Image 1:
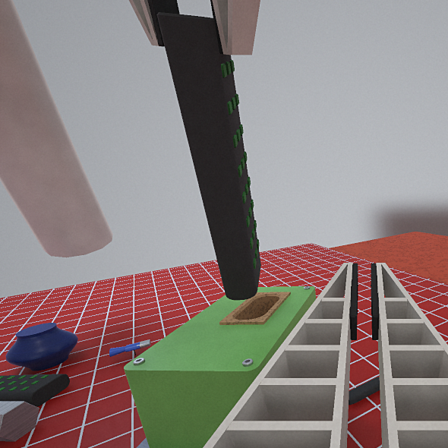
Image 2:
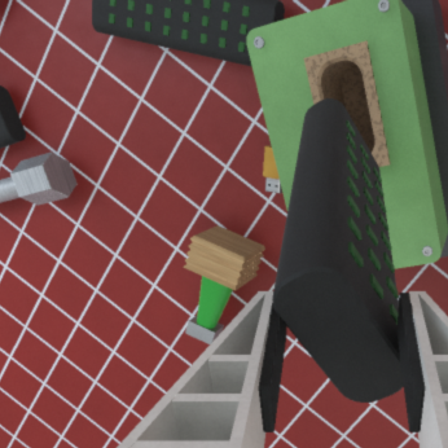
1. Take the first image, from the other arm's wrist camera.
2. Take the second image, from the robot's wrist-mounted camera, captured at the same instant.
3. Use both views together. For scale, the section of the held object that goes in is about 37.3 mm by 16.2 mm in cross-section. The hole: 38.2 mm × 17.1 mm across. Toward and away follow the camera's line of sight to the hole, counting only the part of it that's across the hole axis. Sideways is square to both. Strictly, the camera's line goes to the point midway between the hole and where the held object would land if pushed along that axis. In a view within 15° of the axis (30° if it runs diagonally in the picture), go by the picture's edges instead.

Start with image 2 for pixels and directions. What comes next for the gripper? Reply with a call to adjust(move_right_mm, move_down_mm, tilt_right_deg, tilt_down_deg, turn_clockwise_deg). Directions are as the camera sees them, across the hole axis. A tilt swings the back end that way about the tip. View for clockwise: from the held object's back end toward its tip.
adjust(-3.4, -12.2, -13, -16, 16)
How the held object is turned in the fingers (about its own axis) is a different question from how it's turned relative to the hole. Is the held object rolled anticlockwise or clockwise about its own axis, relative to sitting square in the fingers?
Anticlockwise
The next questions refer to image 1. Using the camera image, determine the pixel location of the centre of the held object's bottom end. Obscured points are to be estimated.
x=244, y=278
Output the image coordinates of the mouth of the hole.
x=258, y=305
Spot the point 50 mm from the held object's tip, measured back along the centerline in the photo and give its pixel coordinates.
x=228, y=195
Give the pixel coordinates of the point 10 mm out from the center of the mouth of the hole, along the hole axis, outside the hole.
x=256, y=290
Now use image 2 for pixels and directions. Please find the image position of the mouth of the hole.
x=347, y=112
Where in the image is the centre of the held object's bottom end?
x=342, y=147
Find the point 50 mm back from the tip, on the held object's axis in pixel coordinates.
x=343, y=205
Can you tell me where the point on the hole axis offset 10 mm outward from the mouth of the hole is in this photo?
x=341, y=112
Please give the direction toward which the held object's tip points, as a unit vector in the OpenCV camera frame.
[0.00, -0.58, 0.81]
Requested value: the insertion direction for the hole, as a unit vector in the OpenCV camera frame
[0.24, -0.32, 0.92]
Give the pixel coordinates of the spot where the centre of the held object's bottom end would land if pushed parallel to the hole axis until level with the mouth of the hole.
x=355, y=144
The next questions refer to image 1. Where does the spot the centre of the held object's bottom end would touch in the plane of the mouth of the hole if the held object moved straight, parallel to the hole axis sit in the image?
x=250, y=313
